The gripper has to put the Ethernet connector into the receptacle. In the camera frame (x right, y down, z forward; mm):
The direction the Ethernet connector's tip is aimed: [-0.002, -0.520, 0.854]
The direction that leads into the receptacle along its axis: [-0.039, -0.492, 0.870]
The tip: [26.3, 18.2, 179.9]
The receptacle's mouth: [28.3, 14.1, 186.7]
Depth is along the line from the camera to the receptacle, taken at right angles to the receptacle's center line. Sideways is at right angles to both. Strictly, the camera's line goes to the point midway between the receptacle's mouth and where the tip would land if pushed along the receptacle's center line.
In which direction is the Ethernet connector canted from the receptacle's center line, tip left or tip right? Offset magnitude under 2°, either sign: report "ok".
Right

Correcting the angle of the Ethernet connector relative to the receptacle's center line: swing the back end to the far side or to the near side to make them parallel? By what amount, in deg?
1° to the near side

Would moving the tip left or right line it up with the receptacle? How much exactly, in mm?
2.2 mm right
